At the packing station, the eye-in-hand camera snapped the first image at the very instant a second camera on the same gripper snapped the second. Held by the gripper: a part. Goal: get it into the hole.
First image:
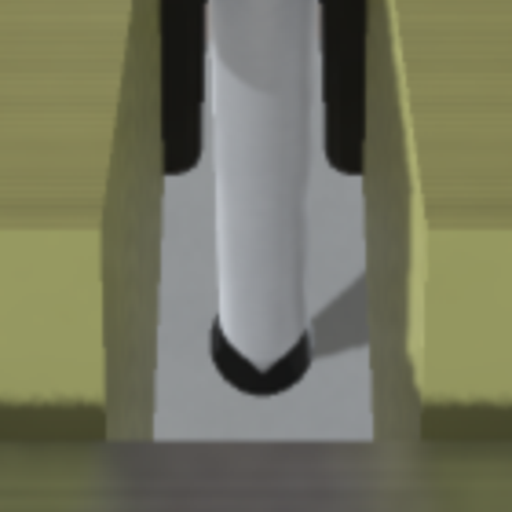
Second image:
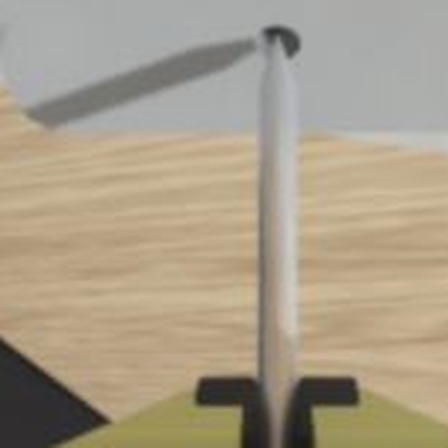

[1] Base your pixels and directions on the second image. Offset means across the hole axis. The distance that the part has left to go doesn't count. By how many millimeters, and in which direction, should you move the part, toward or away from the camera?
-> 1.2 mm away from the camera
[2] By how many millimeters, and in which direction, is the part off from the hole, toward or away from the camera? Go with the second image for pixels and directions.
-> 1.2 mm toward the camera
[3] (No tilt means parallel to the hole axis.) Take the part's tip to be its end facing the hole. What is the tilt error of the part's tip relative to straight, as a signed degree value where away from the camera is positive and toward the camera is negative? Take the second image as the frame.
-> -17°
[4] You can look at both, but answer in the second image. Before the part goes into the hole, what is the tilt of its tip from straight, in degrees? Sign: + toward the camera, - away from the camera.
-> +17°
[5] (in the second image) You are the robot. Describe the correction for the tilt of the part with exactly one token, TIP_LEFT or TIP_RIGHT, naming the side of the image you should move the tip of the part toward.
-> TIP_RIGHT
